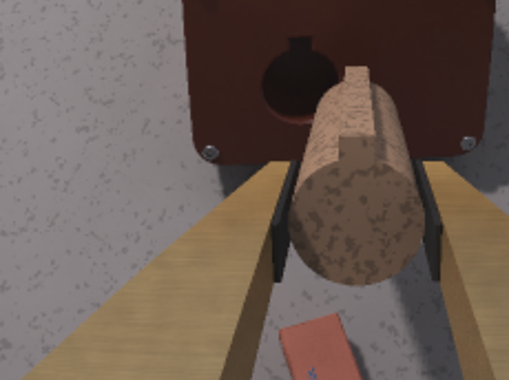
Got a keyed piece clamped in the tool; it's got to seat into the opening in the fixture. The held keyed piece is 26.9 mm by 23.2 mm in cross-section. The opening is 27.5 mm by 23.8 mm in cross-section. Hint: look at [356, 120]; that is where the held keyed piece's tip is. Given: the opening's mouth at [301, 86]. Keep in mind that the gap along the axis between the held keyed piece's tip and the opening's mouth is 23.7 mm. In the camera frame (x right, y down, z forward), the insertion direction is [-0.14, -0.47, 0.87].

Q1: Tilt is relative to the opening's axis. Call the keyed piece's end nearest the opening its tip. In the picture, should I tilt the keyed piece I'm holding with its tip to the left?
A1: Yes

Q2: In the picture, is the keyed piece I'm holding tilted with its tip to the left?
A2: No

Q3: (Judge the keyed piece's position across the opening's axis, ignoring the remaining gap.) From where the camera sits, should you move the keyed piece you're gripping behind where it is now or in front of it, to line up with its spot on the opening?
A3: In front

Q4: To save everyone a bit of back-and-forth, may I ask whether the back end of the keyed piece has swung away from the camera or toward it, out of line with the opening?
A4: Toward

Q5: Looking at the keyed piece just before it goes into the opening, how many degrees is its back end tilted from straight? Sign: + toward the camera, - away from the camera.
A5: +13°

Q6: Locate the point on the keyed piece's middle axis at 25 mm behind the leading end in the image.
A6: [356, 141]

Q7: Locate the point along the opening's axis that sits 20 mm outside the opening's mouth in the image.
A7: [304, 113]

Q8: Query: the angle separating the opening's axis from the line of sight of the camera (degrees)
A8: 22

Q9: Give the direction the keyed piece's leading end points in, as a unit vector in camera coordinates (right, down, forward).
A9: [-0.03, -0.27, 0.96]

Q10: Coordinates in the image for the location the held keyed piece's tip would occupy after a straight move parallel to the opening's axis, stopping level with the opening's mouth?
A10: [348, 89]
